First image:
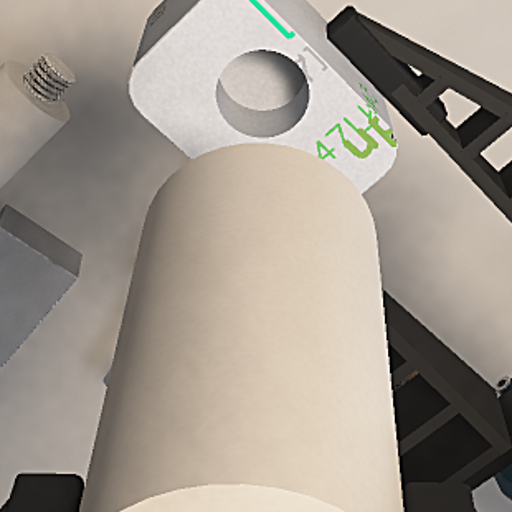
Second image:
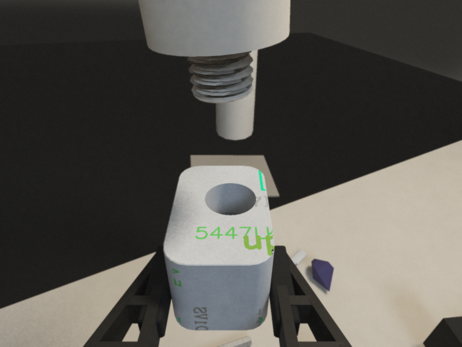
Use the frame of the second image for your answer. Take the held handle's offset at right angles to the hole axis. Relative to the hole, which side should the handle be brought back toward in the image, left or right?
Right

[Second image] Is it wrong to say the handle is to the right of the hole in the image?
Yes

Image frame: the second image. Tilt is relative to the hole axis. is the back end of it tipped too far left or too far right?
left

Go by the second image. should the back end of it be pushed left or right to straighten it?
right

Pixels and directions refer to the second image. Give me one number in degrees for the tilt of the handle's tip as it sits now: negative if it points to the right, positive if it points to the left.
-4°

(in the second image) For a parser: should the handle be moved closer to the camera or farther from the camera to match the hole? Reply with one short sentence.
It should be moved farther from the camera.

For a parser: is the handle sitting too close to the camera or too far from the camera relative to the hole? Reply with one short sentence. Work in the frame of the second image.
It is too close to the camera.
